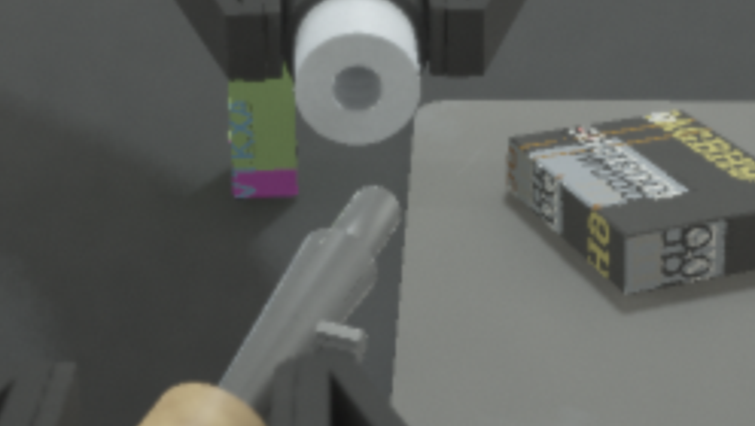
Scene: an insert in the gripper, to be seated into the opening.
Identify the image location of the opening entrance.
(357, 89)
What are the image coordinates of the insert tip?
(378, 207)
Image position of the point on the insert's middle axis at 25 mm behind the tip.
(249, 390)
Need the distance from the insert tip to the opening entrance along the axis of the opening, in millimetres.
21.6 mm
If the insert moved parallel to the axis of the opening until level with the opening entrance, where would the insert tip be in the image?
(370, 89)
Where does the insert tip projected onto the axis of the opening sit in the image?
(362, 206)
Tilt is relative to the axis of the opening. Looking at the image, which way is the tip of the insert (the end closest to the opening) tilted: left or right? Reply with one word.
right
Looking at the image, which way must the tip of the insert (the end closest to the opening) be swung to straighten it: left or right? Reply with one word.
left
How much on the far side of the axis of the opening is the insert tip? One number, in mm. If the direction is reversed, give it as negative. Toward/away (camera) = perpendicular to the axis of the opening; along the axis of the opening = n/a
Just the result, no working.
0.1
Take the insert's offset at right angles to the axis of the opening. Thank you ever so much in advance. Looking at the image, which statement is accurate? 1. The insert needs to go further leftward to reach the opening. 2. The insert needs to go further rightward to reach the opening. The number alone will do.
1
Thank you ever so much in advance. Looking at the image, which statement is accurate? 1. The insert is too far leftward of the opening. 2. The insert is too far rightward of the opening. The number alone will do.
2
